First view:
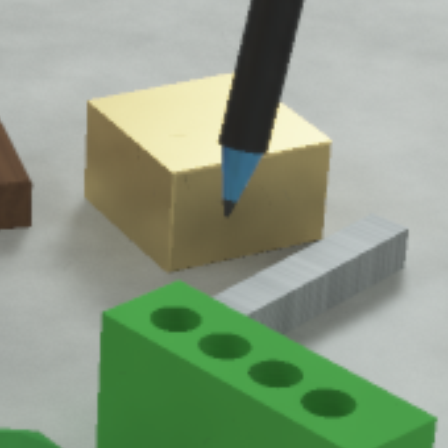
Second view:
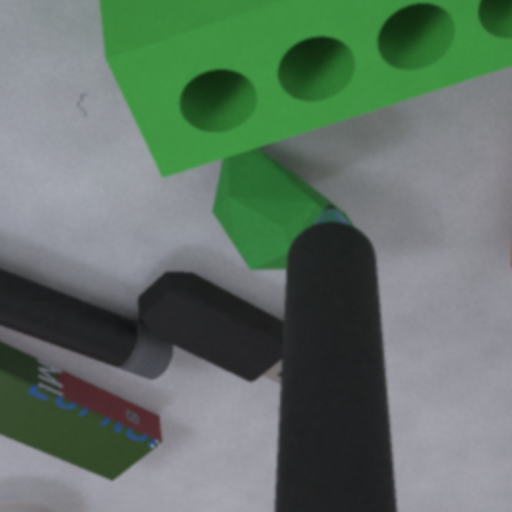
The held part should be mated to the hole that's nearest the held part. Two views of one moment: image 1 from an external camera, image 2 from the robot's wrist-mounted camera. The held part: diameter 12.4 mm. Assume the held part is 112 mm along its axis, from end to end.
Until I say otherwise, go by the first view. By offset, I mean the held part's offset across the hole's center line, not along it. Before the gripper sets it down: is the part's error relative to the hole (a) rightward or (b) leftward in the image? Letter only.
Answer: b
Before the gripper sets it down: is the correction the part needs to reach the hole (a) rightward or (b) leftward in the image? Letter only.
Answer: a
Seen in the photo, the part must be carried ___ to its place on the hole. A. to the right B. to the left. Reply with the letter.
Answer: A
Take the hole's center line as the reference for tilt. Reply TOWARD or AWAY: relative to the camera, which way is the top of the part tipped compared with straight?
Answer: AWAY
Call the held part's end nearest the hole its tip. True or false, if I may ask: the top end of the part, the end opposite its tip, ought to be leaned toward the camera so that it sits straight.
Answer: True
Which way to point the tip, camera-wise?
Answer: Away from the camera.
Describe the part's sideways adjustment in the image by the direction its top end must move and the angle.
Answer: Left, 9.0°
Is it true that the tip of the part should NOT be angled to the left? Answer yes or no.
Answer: yes
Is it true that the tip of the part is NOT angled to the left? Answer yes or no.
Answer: no
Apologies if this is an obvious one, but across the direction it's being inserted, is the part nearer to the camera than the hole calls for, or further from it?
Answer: further
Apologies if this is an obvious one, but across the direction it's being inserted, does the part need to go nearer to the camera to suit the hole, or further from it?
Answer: nearer
